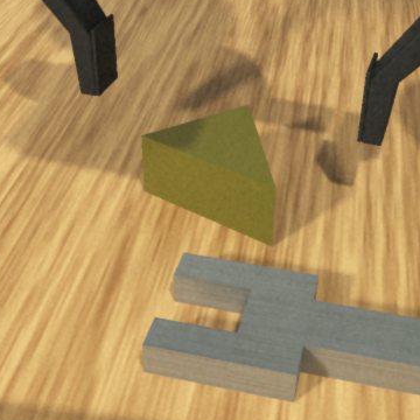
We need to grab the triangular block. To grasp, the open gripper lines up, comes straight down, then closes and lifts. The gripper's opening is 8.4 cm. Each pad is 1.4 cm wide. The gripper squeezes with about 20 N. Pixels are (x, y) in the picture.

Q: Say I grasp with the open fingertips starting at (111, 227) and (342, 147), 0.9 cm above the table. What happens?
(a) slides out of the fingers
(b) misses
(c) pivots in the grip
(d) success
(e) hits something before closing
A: d
